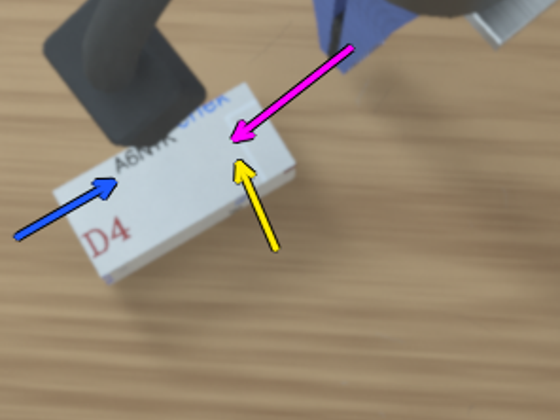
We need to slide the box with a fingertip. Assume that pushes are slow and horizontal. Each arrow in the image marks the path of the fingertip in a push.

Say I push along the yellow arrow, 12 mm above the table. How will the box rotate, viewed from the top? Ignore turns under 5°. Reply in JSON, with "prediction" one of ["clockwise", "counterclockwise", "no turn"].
{"prediction": "counterclockwise"}
